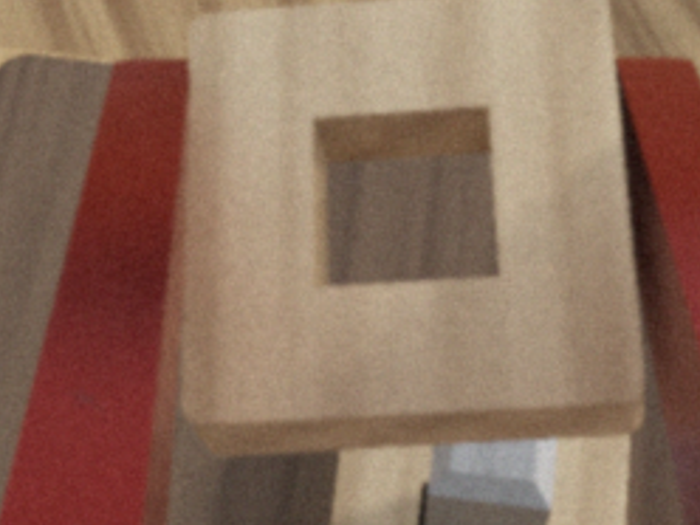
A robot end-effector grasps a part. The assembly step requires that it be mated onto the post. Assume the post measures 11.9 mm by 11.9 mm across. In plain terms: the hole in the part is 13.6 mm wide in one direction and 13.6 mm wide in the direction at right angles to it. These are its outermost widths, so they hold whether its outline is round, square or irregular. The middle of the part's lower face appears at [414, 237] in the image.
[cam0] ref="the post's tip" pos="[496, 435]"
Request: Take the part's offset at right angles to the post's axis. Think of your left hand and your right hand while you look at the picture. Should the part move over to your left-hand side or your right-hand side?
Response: It should move over to the right-hand side.
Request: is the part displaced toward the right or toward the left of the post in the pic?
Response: toward the left
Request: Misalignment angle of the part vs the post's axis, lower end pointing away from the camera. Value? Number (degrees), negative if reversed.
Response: +6
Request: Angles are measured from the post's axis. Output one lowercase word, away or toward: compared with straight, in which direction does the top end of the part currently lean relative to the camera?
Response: toward
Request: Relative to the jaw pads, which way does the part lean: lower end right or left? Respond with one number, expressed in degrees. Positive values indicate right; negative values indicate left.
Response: +8
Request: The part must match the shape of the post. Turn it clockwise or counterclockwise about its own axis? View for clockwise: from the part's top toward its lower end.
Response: clockwise
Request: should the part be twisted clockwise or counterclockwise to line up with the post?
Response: clockwise
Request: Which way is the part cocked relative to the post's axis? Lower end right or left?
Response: right
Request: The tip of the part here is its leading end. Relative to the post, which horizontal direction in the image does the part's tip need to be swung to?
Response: Left
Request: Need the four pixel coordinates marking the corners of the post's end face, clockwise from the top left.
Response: [458, 390], [541, 400], [534, 481], [450, 470]
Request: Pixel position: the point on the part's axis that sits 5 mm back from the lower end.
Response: [408, 214]
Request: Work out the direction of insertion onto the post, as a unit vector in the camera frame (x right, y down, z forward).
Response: [0.00, 0.55, 0.83]
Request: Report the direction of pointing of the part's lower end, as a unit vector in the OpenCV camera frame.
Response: [0.12, 0.48, 0.87]
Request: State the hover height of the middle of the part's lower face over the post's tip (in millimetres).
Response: 43
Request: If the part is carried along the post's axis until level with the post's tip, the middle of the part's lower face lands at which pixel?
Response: [402, 426]
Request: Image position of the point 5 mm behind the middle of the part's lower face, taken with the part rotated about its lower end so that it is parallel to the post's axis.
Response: [415, 209]
